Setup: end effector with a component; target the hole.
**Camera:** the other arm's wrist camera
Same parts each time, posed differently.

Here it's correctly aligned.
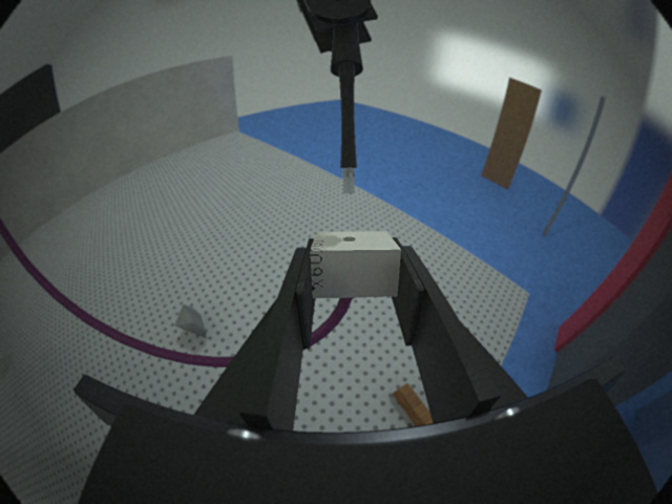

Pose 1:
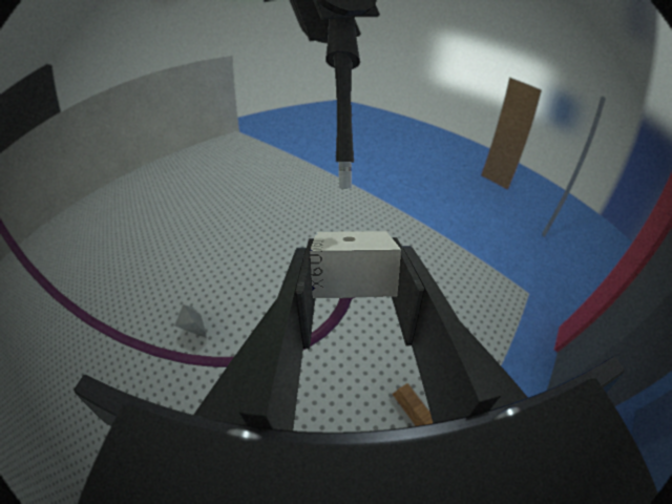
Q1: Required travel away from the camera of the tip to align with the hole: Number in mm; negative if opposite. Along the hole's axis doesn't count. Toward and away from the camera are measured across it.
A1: 3.3
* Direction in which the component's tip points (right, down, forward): [0.02, 0.95, 0.31]
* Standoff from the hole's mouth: 17.7 mm

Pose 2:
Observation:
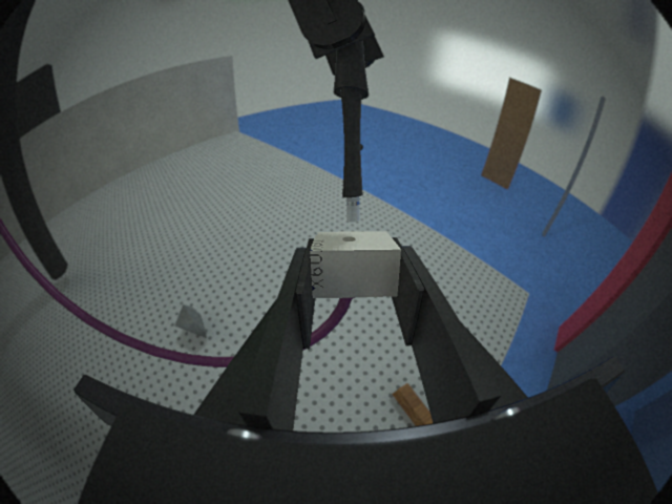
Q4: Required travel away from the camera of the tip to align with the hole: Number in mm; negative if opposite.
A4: 0.3
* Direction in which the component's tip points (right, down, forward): [0.02, 0.95, 0.31]
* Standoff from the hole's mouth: 6.5 mm

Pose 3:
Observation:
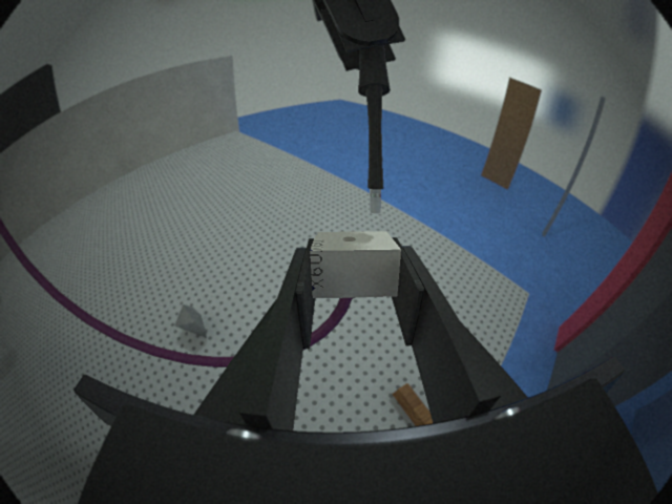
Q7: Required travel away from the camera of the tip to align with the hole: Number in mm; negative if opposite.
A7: -3.8
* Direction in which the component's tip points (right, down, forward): [0.02, 0.95, 0.31]
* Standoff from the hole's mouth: 8.9 mm

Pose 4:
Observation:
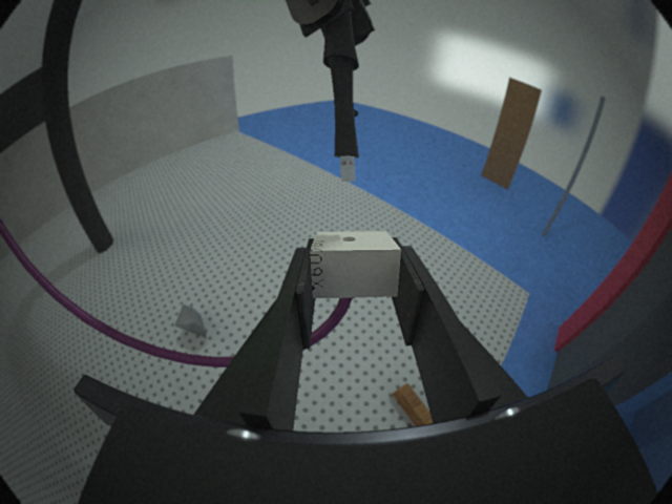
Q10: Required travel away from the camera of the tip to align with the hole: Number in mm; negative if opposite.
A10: -1.6
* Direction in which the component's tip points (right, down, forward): [0.05, 0.96, 0.28]
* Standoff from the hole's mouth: 19.7 mm

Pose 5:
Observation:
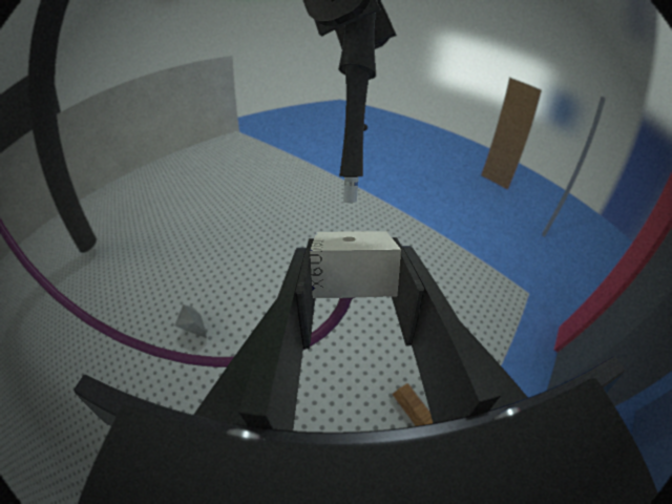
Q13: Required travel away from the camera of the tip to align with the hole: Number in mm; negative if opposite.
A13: 1.6
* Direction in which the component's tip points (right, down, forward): [-0.05, 0.93, 0.37]
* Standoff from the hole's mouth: 13.1 mm

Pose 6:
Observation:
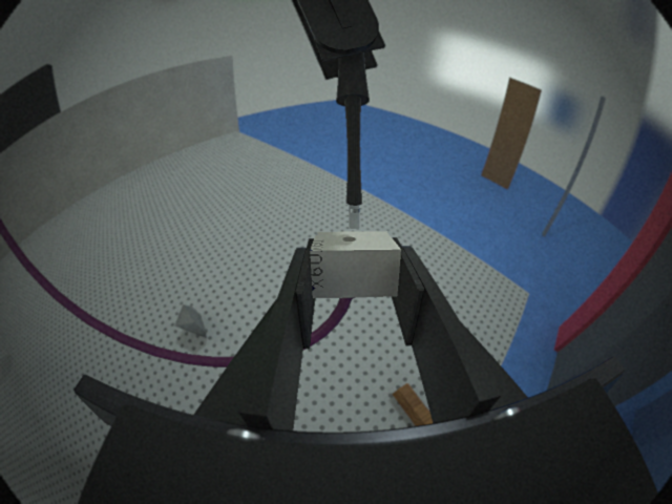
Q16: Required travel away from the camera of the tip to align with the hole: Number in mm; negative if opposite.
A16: -0.6
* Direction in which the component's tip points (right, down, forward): [0.02, 0.95, 0.31]
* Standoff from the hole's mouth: 4.0 mm

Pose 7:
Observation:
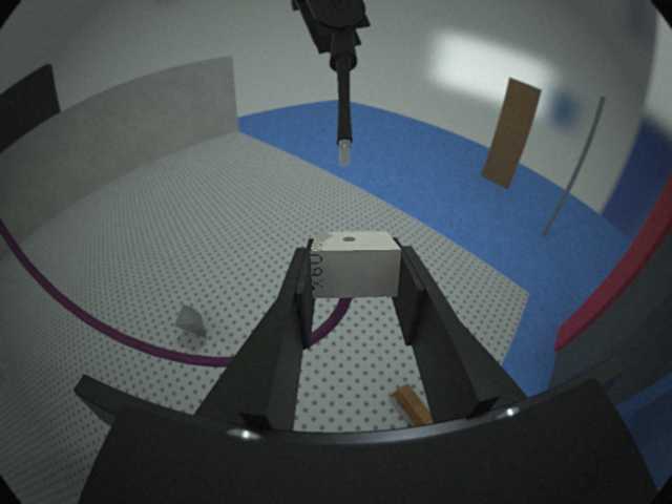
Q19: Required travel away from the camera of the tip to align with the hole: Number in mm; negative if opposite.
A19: -6.5
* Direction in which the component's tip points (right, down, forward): [0.01, 0.99, 0.15]
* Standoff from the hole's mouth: 25.7 mm
